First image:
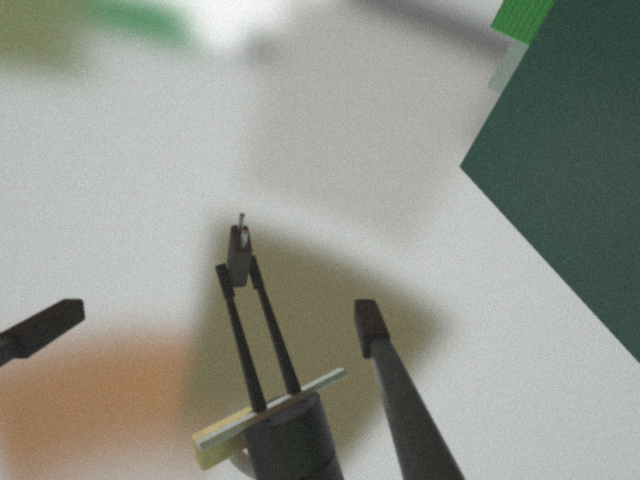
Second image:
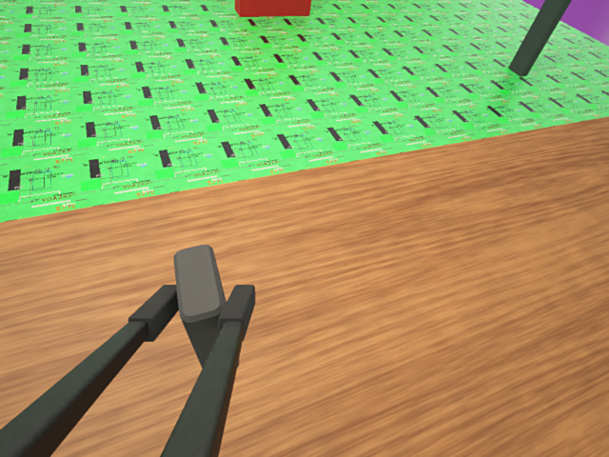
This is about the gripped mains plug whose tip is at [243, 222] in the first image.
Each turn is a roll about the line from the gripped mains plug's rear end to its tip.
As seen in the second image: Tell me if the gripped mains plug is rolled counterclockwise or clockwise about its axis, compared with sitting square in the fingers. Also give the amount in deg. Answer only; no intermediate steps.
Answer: 18 degrees counterclockwise
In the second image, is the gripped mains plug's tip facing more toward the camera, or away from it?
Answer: Away
